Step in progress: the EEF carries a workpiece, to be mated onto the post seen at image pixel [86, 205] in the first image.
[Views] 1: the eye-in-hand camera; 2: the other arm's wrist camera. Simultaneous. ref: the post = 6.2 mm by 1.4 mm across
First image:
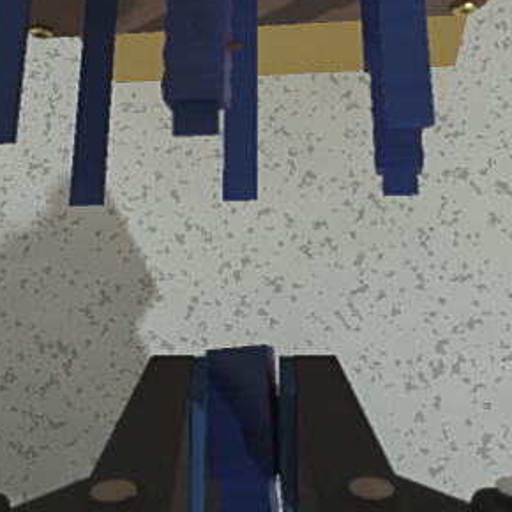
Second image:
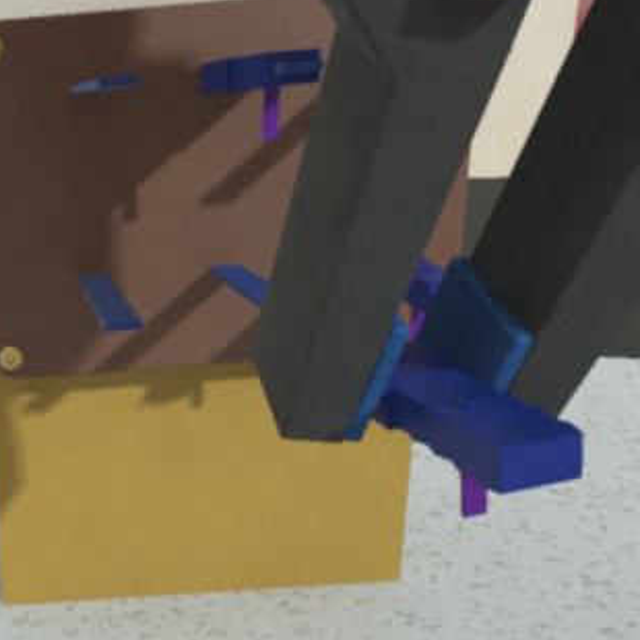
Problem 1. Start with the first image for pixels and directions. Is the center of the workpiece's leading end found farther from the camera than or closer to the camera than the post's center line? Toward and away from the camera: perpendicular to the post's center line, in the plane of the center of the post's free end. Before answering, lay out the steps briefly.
The first image: leading end at [240, 347], post at [86, 205]
The second image: leading end at [353, 356], post at [123, 326]
Let g be the gap along the axis, d the offset away from the first image's camera, and s the offset to the right in the first image
s ≈ 27.8 mm
In the first image it looks 22.7 mm out along the axis: 0.98 g + 0.21 d - 0.02 s = 22.7
In the second image it looks 24.6 mm across the axis (right is positive): -0.69 d + 0.72 s = 24.6
Solving: g = 25.2 mm, d = -6.6 mm
Final answer: closer

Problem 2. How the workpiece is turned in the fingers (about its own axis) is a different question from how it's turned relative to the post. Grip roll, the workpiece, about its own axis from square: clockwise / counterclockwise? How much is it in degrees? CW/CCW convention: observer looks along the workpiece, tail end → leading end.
counterclockwise, 16°

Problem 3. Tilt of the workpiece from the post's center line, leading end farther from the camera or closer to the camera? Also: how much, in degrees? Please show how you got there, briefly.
Leading end at [240, 347]
20 mm back along its center line: [247, 478]
If it were straight, that would be at [239, 478]
The difference has a component of 0.3 px closer to the camera
At about 0.87 px/mm, that's 0.3 / 0.87 = 0.3 mm
Its tail end leans asin(0.3 / 20) = 1° that way, so its leading end points farther from the camera
Final answer: farther, 1°

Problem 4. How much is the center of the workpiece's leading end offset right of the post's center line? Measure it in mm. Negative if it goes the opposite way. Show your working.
Leading end at [240, 347], post at [86, 205]
Gap along the axis ≈ 25.2 mm
Pushed straight on, it lands at [241, 200]
Its miss has a component of 154.4 px right
Scale that way ≈ 5.56 px/mm
Offset = 154.4 / 5.56 = 27.8 mm
Final answer: 27.8

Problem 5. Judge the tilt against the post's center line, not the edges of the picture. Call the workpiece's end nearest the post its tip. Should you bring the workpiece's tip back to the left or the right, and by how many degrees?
The right, 4°

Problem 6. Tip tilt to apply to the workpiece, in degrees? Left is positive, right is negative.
-4°

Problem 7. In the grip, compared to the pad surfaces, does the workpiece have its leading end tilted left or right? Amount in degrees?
left, 4°

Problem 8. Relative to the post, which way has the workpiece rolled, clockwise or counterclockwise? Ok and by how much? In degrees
counterclockwise, 7°

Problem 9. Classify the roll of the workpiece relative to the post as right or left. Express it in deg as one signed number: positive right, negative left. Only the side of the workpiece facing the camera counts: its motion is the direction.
-7
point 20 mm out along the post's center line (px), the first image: [77, 318]
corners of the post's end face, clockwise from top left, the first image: [68, 205], [101, 203], [104, 205], [71, 206]
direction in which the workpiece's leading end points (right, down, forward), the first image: [-0.07, -0.93, 0.35]
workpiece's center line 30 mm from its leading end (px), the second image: [480, 429]
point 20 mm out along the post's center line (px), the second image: [143, 358]
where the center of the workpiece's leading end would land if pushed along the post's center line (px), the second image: [293, 316]
